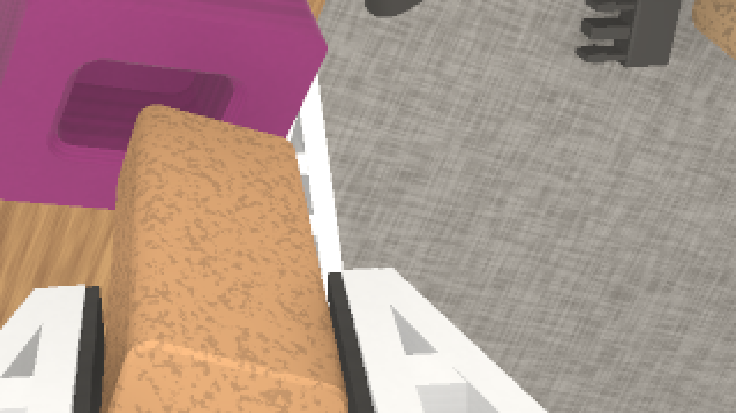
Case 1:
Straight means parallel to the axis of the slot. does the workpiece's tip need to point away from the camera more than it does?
no
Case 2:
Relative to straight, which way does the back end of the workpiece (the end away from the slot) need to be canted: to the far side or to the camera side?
Far side
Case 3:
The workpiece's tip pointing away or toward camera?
away
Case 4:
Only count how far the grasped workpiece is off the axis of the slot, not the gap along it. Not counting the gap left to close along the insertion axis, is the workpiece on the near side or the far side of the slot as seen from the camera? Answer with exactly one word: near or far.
far
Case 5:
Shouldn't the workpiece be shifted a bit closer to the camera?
Yes
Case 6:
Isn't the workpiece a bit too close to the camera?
No
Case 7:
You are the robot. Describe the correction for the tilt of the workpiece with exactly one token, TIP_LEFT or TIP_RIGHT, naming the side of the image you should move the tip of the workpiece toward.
TIP_LEFT
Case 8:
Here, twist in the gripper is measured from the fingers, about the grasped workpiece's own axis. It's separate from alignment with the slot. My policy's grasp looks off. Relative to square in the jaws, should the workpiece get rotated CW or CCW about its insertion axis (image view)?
CCW
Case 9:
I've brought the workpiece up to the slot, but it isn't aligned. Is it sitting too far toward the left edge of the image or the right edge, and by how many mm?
The right edge, 4.9 mm
